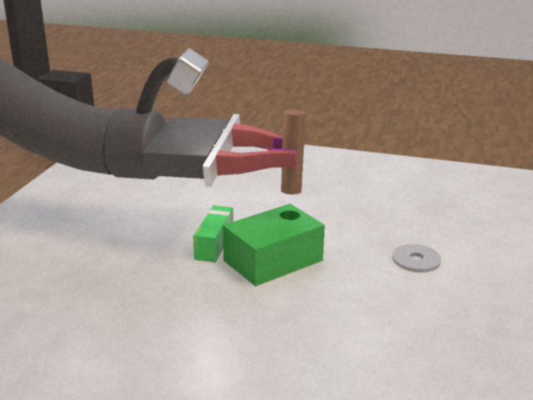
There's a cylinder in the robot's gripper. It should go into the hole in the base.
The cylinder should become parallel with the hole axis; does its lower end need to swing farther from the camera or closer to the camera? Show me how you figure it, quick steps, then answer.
If it were straight, the cylinder would be seen about 64° from end-on
It's seen about 70° from end-on
Its top leans 70 - 64 = 6° farther from the camera, so its lower end points closer to the camera
Final answer: farther

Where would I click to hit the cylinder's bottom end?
[291, 191]

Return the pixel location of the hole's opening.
[290, 215]

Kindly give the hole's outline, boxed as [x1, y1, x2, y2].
[279, 210, 300, 220]

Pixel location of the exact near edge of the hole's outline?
[289, 220]

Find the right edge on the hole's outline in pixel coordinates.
[300, 215]

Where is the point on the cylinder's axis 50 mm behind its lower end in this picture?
[293, 139]

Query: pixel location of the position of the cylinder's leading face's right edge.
[301, 191]

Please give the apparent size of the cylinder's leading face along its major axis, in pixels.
21 px

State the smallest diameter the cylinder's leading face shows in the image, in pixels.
7 px

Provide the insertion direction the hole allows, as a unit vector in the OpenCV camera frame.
[-0.01, 0.89, 0.45]

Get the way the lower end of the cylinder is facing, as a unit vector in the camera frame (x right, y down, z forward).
[-0.03, 0.94, 0.35]

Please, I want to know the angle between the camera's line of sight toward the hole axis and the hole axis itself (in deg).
62°

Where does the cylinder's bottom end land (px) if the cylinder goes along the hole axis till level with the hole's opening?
[290, 217]

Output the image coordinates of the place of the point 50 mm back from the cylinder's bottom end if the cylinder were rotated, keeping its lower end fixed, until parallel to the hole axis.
[292, 141]
